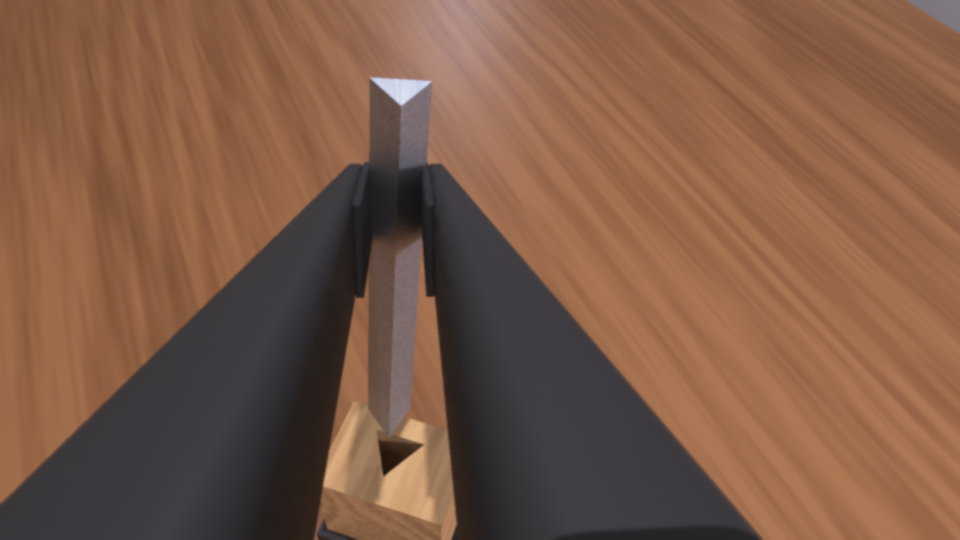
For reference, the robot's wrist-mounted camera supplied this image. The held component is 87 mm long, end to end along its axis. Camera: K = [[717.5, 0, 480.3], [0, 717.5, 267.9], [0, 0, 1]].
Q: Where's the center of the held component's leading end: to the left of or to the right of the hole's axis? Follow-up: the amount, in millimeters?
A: left, 0.6 mm
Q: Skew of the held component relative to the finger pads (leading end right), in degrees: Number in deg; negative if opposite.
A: -3
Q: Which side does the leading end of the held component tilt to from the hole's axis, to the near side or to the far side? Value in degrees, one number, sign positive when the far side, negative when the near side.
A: -7
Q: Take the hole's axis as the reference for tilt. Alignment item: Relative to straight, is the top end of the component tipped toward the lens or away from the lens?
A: The top end is tipped 7° away from the lens.
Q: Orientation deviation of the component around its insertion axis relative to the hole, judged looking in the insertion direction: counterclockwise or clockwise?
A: counterclockwise
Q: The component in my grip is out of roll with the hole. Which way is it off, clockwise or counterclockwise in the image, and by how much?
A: Counterclockwise, by 22°.
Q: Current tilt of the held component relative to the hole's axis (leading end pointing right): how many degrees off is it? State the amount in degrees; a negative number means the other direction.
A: -5
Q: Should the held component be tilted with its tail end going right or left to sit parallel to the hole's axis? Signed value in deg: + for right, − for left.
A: -5
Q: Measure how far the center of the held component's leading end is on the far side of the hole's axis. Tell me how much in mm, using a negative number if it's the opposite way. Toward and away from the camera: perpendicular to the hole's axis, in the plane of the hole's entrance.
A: +5.5
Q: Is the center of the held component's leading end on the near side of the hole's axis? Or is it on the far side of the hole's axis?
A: far side
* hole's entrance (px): (394, 449)
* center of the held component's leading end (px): (389, 417)
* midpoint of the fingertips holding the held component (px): (396, 200)
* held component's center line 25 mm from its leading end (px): (391, 347)
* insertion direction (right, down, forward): [-0.04, 0.66, 0.75]
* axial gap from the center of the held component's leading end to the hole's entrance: 6.0 mm
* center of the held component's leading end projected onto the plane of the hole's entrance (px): (390, 430)
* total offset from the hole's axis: 5.6 mm
